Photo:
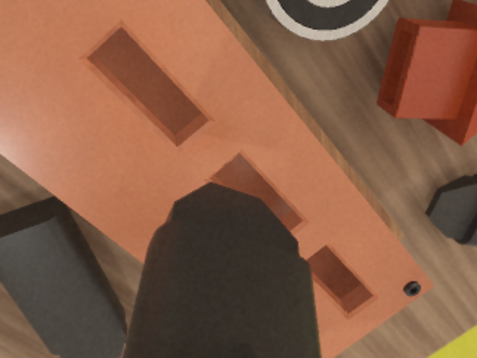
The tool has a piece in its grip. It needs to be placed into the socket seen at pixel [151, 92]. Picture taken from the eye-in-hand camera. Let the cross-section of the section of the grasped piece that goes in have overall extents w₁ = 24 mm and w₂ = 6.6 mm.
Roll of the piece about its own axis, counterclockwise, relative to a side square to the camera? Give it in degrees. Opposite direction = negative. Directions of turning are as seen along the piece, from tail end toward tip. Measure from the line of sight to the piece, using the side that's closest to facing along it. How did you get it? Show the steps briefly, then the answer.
Across its tip, its midline runs from (207, 186) to (257, 203)
Square to the camera, that would run from (205, 193) to (259, 196)
So it's rolled about 20° clockwise
=> -20

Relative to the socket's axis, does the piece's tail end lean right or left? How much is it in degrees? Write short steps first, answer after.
Tip at (232, 195)
30 mm back along its center line: (226, 331)
If it were straight, that would be at (276, 303)
The difference has a component of 56.7 px left
At about 6.78 px/mm, that's 56.7 / 6.78 = 8.4 mm
Its tail end leans asin(8.4 / 30) = 16° that way, so its tip points right
=> 16 deg left

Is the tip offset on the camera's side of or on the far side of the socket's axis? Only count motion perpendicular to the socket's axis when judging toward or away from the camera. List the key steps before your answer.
Tip at (232, 195), socket at (151, 92)
Gap along the axis ≈ 12.6 mm
Pushed straight in, it lands at (220, 165)
Its miss has a component of 90.1 px away from the camera
Scale that way ≈ 4.28 px/mm
Offset = 90.1 / 4.28 = 21.1 mm
=> far side

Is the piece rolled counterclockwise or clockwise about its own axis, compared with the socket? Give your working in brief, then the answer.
Across its tip, its midline runs from (207, 186) to (257, 203)
Matched to the socket, that would run from (216, 178) to (248, 210)
So it's rolled about 30° counterclockwise
=> counterclockwise

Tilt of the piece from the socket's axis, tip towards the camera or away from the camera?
towards

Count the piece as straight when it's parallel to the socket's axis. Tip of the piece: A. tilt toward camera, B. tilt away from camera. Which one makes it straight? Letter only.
B

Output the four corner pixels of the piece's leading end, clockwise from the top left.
(210, 181), (260, 198), (254, 208), (205, 191)

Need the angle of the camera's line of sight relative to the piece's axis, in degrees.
43

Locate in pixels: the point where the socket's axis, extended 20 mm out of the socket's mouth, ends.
(159, 133)

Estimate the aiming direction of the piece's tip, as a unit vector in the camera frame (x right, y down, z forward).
[0.05, -0.61, 0.79]

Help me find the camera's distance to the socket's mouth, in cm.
9.8 cm

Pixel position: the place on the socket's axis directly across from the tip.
(156, 116)

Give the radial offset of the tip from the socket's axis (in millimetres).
22.9
